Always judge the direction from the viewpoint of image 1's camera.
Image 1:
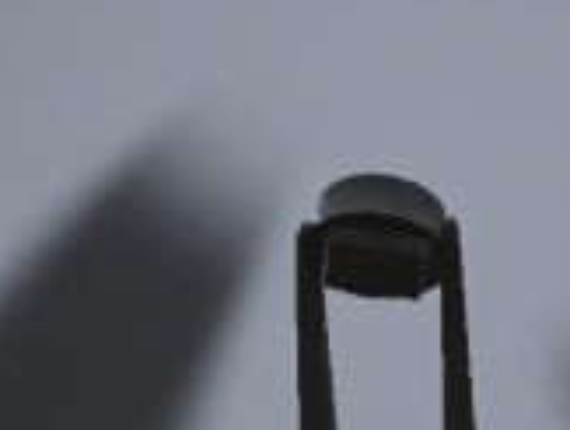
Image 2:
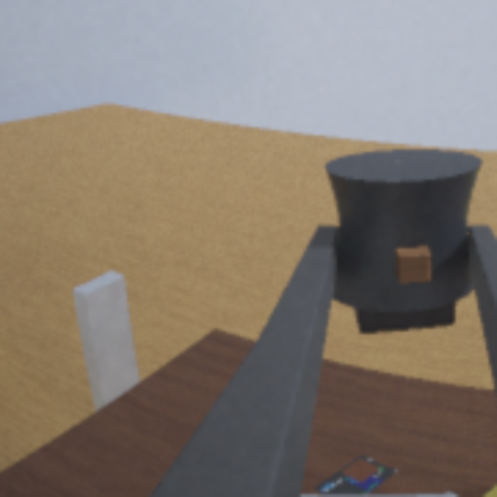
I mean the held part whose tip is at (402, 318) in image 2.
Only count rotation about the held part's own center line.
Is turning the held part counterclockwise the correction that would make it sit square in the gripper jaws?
Yes
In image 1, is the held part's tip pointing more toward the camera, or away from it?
Toward
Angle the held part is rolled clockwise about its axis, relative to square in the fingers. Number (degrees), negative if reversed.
10
